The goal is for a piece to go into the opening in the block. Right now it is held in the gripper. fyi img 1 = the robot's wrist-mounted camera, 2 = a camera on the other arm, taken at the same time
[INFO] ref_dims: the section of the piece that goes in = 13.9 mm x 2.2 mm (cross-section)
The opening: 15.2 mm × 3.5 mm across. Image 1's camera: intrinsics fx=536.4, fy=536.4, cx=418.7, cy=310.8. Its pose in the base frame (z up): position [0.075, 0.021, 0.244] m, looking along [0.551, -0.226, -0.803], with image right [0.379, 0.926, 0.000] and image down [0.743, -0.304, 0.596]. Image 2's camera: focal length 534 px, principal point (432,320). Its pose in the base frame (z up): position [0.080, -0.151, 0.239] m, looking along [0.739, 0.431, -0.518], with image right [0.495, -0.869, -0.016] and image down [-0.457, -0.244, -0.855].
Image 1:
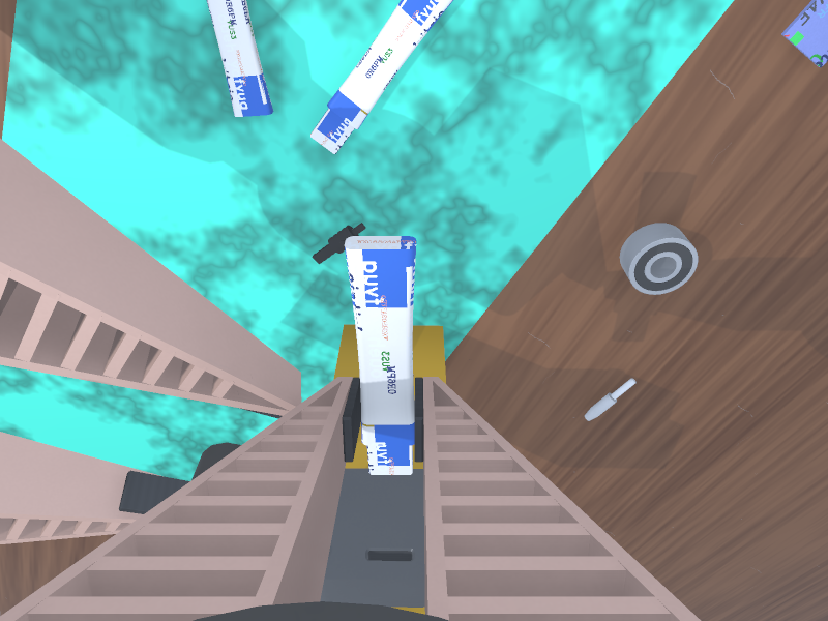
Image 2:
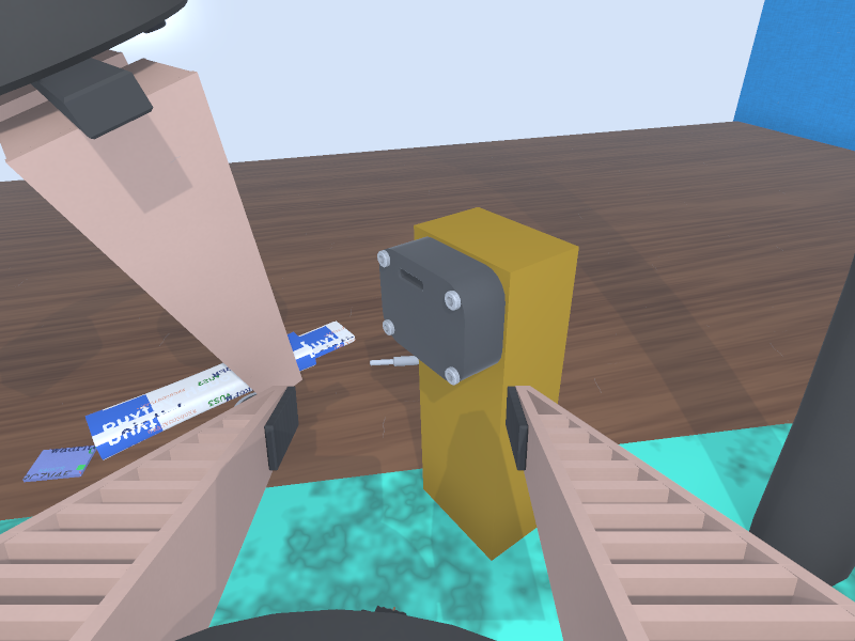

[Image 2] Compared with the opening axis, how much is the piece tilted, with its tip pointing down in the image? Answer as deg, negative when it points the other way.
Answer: -2
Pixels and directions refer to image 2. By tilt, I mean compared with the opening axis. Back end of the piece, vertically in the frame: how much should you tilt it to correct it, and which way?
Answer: 2°, up
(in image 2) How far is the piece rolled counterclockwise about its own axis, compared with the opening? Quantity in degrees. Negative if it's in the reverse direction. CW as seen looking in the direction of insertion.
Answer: 0
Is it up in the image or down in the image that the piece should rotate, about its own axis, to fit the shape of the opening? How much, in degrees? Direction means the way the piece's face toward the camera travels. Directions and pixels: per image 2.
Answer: 0°
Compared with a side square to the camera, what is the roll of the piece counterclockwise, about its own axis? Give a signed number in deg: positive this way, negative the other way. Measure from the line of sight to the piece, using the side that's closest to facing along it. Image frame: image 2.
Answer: -35
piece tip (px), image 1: (391,472)
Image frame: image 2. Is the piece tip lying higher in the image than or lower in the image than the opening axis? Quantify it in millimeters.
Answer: 9.5 mm lower
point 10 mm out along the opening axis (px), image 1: (389,538)
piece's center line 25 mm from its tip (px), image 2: (280,358)
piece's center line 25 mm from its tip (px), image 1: (388,416)
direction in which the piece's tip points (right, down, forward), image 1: [0.00, 0.82, 0.57]
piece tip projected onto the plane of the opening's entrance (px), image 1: (392,523)
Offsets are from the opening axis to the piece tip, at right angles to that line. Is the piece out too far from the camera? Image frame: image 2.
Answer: Yes
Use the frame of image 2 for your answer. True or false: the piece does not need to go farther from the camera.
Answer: True
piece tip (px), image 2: (345,330)
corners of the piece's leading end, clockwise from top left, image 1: (370,469), (411,469), (411,474), (370,474)
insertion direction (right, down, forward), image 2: [0.80, -0.32, 0.51]
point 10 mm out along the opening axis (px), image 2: (387,287)
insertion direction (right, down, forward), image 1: [-0.02, 0.80, 0.60]
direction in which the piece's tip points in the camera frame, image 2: [0.79, -0.36, 0.50]
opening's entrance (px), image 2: (410,279)
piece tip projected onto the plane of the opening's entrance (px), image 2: (411,305)
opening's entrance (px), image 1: (390,554)
